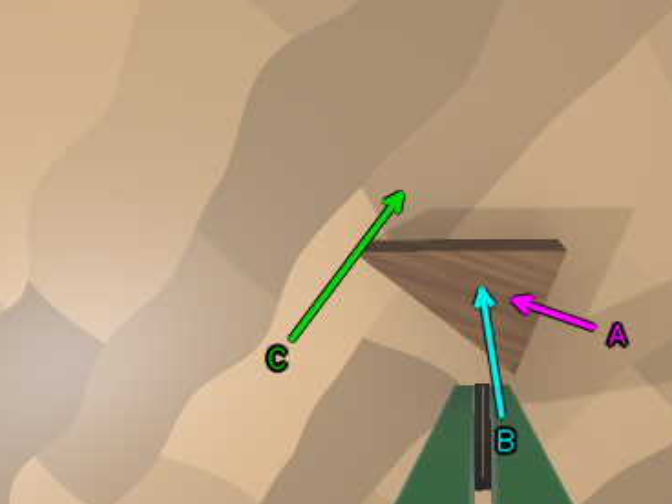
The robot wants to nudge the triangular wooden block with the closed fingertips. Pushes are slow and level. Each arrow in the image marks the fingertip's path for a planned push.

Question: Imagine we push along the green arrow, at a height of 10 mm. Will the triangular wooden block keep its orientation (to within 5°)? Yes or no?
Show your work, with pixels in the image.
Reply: The push goes from [291, 339] to [400, 194].
In the image, it goes mostly up.
The center of mass is at [479, 286].
The push's line passes left of the center of mass.
Pushing up, left of the center of mass, turns it clockwise.
Answer: No
